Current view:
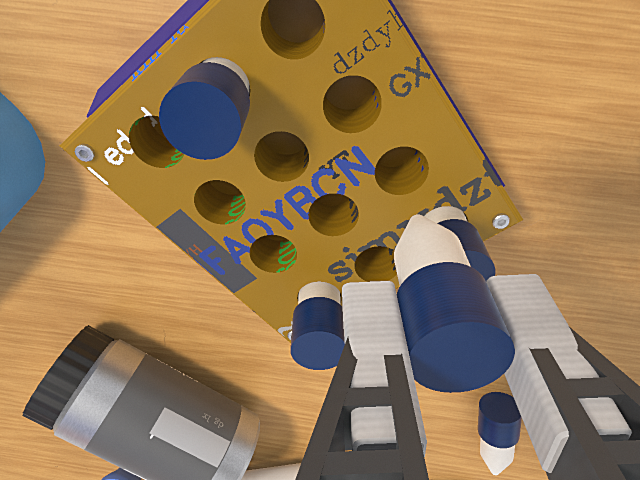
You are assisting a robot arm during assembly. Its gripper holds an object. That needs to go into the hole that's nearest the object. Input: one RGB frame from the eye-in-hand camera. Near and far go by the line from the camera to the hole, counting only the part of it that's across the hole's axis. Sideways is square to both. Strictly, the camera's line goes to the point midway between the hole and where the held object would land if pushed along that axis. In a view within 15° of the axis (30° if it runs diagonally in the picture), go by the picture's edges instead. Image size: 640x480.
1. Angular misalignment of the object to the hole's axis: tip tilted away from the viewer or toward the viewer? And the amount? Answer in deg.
0°

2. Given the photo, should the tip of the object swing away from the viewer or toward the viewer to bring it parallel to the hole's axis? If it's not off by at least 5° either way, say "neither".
neither

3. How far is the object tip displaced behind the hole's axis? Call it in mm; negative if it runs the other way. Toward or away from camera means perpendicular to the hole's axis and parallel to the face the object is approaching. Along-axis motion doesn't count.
0.0

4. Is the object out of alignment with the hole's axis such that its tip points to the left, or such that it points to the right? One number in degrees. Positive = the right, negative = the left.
0

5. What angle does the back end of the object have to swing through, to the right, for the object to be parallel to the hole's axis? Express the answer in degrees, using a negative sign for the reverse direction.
0

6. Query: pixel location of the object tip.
x=417, y=220

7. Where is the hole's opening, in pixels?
x=401, y=171

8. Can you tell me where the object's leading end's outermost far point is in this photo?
x=419, y=226

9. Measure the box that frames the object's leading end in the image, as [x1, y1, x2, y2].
[409, 214, 424, 227]

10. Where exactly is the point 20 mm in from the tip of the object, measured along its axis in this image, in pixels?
x=434, y=276

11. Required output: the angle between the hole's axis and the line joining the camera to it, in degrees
28°

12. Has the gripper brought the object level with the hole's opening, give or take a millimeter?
No

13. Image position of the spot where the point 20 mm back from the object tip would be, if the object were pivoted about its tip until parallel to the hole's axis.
x=434, y=276

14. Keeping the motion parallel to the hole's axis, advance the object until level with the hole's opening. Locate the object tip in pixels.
x=402, y=171

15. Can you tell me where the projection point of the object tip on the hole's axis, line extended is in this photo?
x=416, y=221
